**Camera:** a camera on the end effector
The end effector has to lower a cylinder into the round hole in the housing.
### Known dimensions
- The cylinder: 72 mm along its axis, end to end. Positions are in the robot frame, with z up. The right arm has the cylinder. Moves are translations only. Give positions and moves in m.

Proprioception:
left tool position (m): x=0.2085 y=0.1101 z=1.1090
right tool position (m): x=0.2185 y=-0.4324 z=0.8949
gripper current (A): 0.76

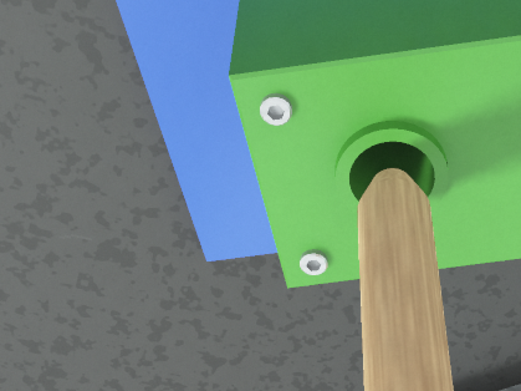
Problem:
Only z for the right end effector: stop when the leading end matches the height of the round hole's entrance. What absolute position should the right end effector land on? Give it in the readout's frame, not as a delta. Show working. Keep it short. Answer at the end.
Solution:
Now at x=0.2185 y=-0.4324 z=0.8949
Move by x=0.0000 y=0.0000 z=-0.0011
x: 0.2185 + 0.0000 = 0.2185
y: -0.4324 + 0.0000 = -0.4324
z: 0.8949 - 0.0011 = 0.8938
So: x=0.2185 y=-0.4324 z=0.8938
